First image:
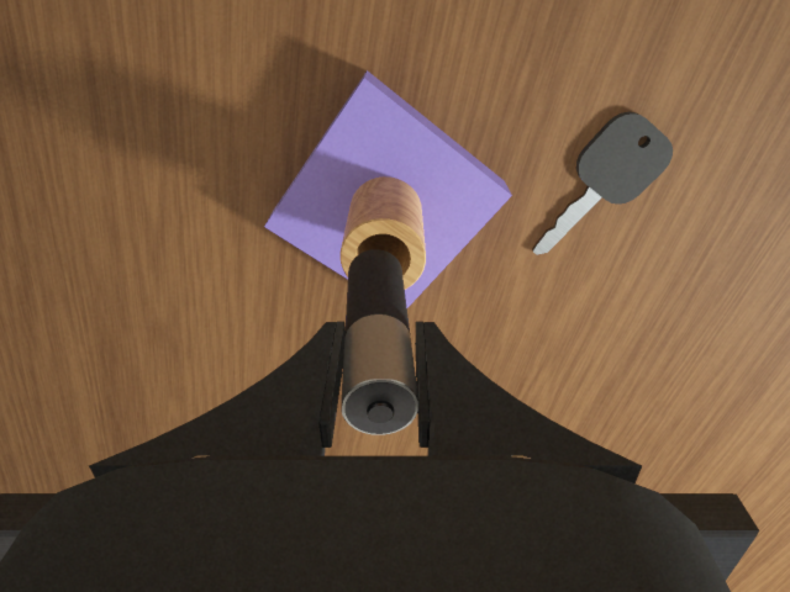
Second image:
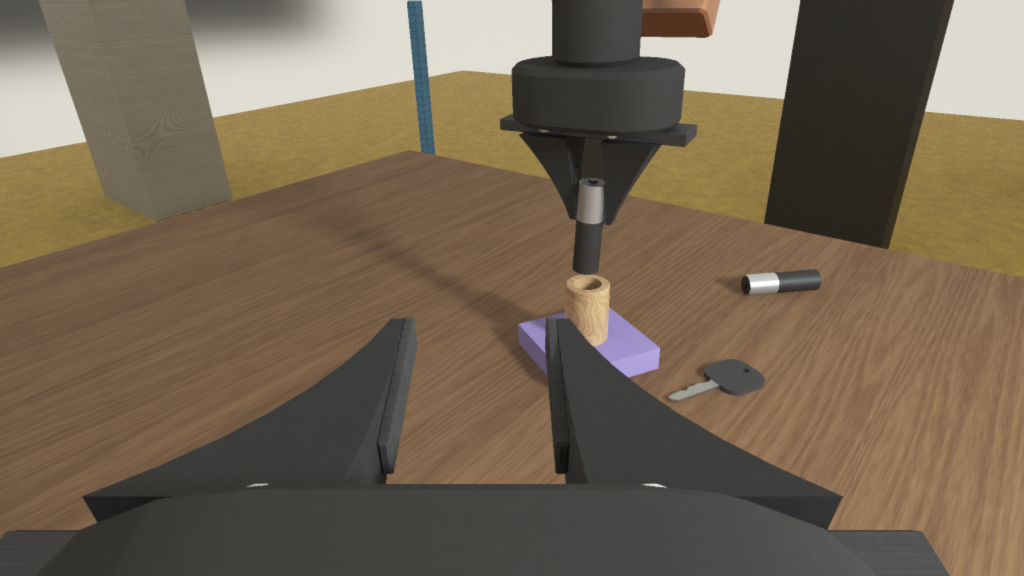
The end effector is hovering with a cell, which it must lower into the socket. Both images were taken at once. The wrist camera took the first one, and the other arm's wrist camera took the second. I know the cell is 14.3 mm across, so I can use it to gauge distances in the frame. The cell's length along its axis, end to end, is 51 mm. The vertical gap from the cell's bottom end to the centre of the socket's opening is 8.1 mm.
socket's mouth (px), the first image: (383, 259)
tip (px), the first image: (375, 272)
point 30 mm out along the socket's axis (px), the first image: (379, 321)
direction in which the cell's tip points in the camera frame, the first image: [-0.06, -0.54, 0.84]
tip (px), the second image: (585, 269)
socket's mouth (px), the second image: (587, 283)
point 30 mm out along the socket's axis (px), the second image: (589, 233)
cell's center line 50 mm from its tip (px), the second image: (593, 182)
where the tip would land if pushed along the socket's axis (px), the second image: (585, 282)
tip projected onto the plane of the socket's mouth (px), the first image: (376, 258)
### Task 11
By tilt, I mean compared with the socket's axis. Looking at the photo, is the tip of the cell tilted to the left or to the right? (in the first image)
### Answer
To the left.
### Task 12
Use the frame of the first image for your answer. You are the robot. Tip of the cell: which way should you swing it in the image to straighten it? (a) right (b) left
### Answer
a
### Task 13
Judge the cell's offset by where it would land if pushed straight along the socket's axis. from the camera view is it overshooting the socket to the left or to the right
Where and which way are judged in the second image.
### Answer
to the left
